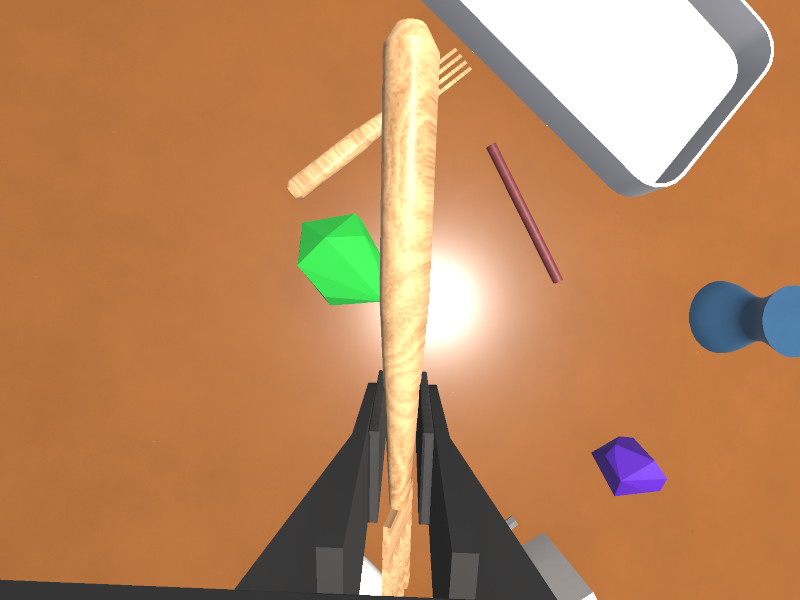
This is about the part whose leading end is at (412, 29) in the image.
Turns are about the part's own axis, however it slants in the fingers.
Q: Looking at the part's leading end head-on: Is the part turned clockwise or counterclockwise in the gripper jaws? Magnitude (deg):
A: clockwise, 18 degrees
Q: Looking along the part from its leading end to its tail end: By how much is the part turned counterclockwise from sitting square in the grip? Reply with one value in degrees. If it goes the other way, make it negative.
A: -18
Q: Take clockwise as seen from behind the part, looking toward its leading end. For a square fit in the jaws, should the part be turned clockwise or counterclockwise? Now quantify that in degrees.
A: clockwise, 18 degrees
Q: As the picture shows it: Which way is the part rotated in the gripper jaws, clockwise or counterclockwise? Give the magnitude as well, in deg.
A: counterclockwise, 18 degrees
